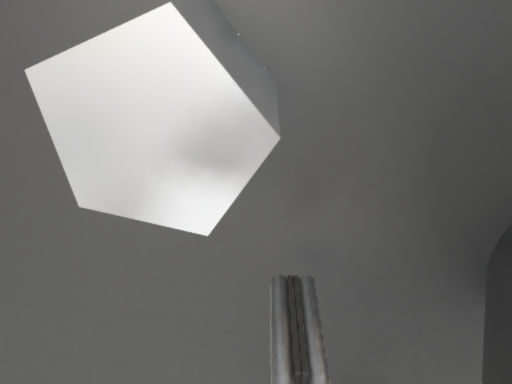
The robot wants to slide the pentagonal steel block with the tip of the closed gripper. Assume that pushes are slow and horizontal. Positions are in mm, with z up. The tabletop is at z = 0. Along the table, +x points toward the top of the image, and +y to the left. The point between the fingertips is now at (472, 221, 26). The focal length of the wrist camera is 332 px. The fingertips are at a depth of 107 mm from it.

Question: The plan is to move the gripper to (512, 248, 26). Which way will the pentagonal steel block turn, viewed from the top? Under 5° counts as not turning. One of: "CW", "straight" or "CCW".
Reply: CW

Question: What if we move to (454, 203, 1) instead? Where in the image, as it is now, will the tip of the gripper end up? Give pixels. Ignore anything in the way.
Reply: (329, 273)
